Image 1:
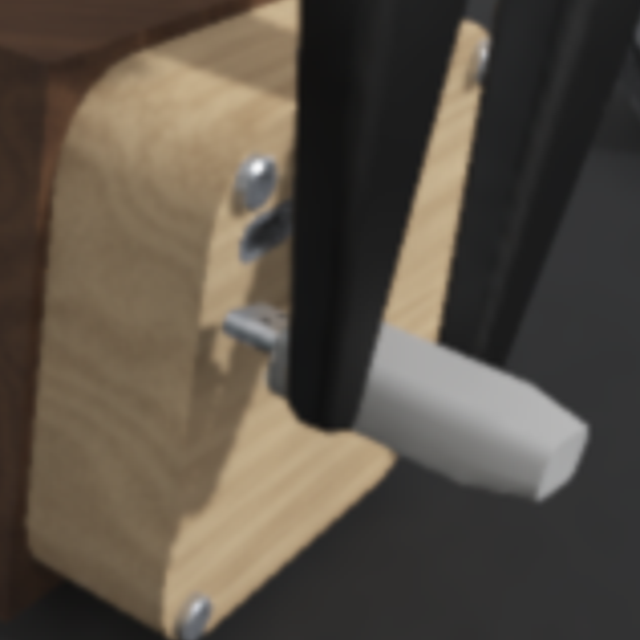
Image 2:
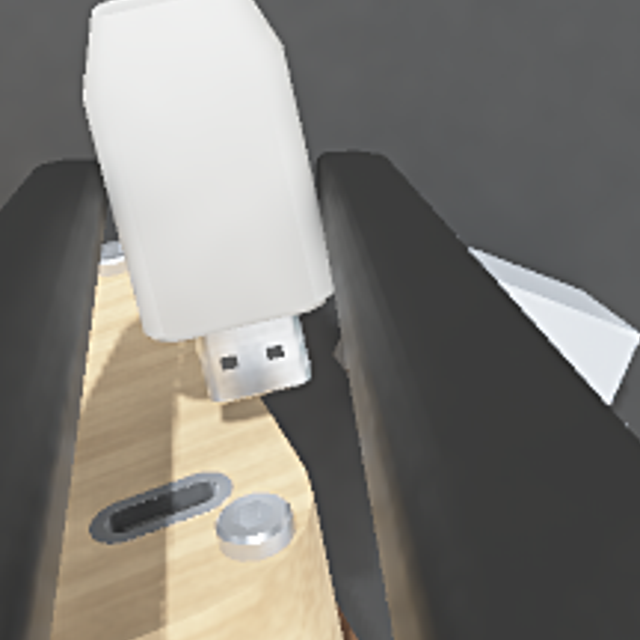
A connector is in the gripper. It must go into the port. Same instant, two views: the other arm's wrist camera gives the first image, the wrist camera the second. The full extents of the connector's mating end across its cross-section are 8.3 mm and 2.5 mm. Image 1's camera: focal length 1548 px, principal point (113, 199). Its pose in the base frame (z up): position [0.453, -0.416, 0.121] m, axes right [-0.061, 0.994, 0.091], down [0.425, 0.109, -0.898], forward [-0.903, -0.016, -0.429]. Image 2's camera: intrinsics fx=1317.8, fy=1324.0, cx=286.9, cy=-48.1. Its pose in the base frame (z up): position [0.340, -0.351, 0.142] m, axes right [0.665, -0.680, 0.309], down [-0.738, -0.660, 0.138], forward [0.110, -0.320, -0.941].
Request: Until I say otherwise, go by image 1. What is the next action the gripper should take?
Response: Turn the connector 15 degrees counterclockwise, as seen from its rear end. Shift the connector 8.8 mm up in the image and 6.4 mm farther from the camera. Then slide it straight in.
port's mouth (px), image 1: (268, 230)
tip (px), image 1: (241, 317)
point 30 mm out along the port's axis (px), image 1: (549, 344)
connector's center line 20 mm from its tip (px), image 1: (431, 403)
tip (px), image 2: (261, 387)
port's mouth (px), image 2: (162, 507)
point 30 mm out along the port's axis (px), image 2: (73, 127)
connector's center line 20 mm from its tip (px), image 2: (203, 150)
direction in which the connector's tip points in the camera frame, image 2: [0.22, 0.96, 0.19]
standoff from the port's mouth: 4.0 mm
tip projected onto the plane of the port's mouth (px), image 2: (270, 433)
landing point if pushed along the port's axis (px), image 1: (207, 302)
